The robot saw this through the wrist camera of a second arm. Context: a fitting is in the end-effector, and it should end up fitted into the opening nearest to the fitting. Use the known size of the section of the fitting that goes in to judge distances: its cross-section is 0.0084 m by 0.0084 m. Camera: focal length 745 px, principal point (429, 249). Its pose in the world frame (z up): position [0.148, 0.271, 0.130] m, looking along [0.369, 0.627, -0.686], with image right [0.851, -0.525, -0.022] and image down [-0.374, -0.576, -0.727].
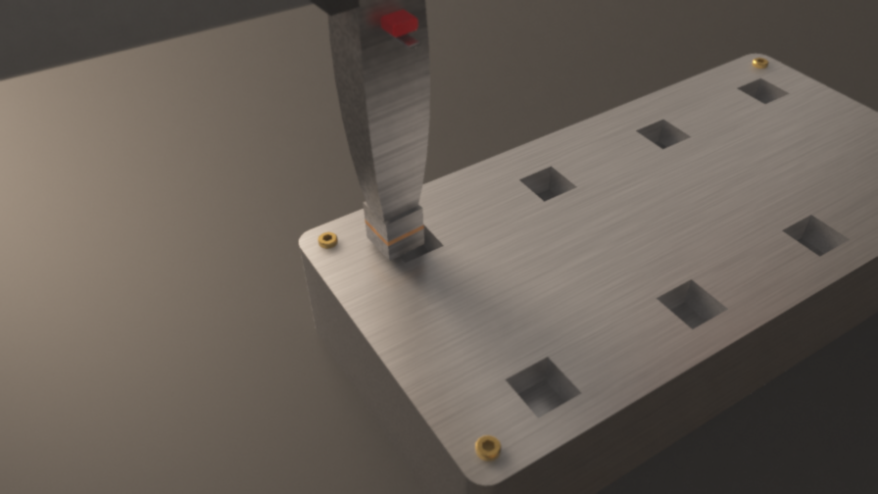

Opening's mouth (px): (413, 241)
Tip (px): (395, 241)
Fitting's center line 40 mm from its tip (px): (381, 65)
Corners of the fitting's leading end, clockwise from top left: (368, 239), (401, 223), (423, 244), (389, 260)
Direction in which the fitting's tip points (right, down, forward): [0.03, 0.73, 0.69]
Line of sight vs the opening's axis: 47 deg
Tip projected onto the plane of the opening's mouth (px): (395, 244)

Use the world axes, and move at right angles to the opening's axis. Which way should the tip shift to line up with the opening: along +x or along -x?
+x

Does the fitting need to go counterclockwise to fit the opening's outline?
No

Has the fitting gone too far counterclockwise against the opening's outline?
Yes

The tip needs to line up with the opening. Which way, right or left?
Right

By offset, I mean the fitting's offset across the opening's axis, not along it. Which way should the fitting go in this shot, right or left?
It should go right.

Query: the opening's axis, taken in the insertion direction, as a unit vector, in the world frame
[0.00, 0.00, -1.00]

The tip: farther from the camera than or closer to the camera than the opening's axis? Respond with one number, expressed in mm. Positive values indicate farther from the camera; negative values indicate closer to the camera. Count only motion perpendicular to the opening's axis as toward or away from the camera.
-0.7

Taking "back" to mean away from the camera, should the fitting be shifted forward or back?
back

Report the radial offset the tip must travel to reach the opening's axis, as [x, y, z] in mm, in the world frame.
[3.5, -1.0, 0.0]

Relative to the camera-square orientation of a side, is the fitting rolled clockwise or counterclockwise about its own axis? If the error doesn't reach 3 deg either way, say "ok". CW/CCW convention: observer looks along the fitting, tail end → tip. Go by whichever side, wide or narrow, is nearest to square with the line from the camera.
Counterclockwise
